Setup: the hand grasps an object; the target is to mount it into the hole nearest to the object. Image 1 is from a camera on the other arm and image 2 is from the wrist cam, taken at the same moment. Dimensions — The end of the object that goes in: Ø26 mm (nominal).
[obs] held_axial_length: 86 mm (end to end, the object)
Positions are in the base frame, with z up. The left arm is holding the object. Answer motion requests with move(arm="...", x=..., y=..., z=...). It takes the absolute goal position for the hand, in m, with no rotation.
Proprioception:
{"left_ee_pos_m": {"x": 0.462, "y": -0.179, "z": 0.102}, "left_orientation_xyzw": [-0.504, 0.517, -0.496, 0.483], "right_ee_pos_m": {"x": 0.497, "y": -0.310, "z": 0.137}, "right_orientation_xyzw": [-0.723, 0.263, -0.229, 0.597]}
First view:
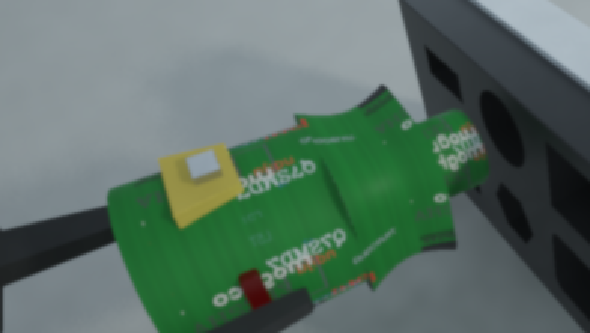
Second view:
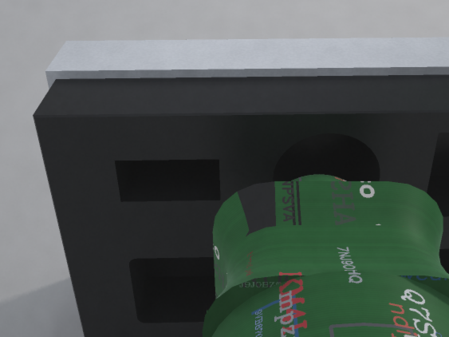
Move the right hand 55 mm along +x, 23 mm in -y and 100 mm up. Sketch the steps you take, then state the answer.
Now at {"x": 0.497, "y": -0.310, "z": 0.137}
Move by {"x": 0.055, "y": -0.023, "z": 0.100}
x: 0.497 + 0.055 = 0.552
y: -0.310 - 0.023 = -0.333
z: 0.137 + 0.100 = 0.237
So: move(arm="right", x=0.552, y=-0.333, z=0.237)
